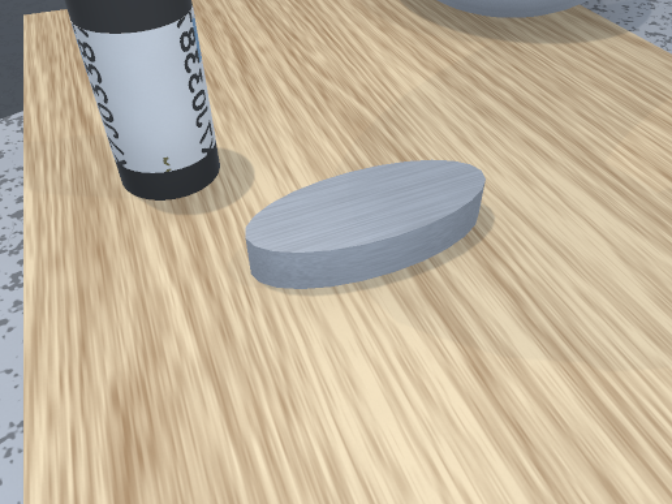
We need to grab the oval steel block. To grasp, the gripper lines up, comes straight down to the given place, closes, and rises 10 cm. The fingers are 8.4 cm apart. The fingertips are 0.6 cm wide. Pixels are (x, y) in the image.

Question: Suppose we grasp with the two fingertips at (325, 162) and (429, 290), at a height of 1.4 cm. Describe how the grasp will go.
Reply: It's held firmly, and lifts cleanly.
